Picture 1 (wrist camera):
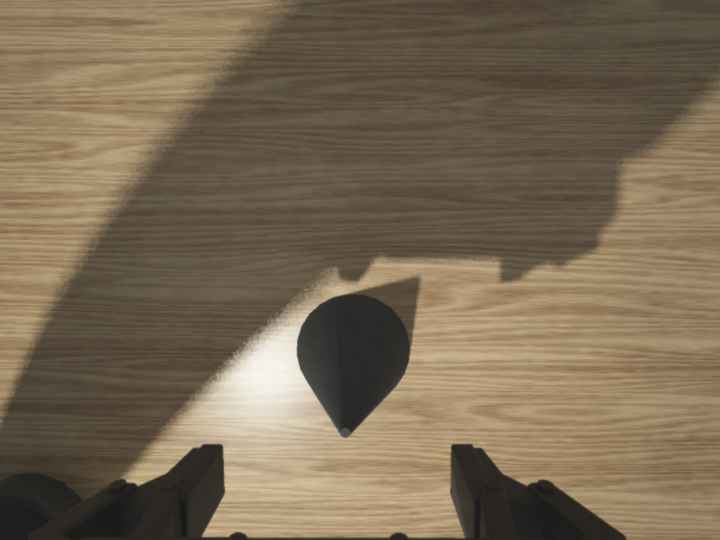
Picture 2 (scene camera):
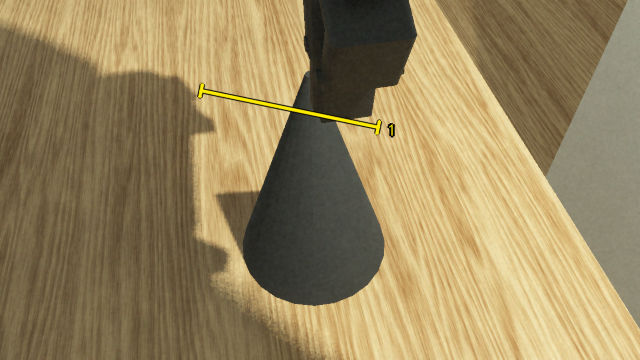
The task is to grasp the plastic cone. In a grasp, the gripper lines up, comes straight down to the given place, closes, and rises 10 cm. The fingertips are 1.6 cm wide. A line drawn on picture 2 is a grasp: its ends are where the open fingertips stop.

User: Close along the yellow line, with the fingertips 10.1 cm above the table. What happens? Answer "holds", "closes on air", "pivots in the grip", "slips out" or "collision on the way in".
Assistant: holds

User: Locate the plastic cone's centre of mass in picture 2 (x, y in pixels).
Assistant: [312, 207]
